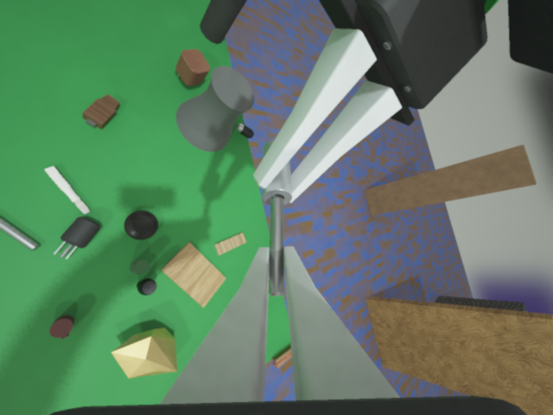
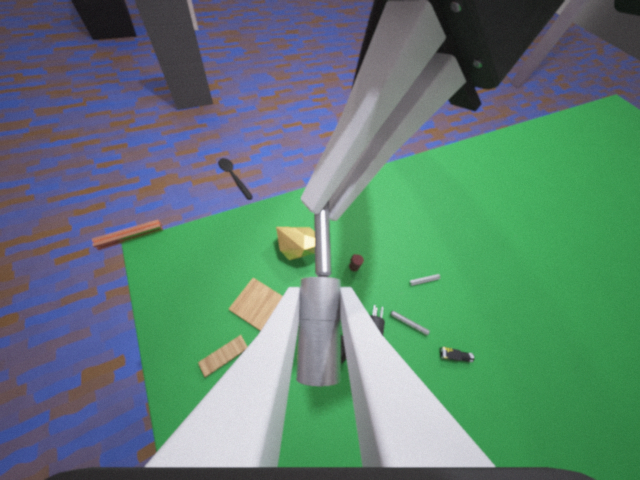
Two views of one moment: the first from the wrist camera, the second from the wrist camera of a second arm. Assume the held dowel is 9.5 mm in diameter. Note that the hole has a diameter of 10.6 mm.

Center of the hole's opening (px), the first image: (277, 198)
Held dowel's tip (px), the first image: (277, 198)
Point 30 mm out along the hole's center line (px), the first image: (278, 235)
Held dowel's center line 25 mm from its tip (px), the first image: (276, 230)
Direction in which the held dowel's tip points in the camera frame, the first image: [0.01, -0.90, 0.43]
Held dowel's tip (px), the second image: (323, 276)
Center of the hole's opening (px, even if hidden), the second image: (320, 279)
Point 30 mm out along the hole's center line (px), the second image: (321, 229)
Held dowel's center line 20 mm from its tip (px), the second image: (322, 242)
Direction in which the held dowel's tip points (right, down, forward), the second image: [0.03, 0.93, -0.37]
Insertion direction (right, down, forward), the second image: [-0.02, 0.96, -0.28]
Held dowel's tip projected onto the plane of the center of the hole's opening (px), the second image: (323, 279)
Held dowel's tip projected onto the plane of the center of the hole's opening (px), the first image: (277, 196)
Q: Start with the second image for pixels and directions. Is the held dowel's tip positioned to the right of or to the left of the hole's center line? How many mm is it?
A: 2 mm right
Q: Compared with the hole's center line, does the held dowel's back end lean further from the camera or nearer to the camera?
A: Further
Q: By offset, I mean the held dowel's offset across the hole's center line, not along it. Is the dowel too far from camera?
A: No
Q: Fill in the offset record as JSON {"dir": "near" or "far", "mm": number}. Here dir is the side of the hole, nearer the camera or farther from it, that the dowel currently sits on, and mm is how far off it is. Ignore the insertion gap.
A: {"dir": "near", "mm": 2}
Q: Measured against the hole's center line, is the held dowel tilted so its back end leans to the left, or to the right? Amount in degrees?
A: 3° left
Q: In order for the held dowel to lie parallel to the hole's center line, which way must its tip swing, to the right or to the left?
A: Left
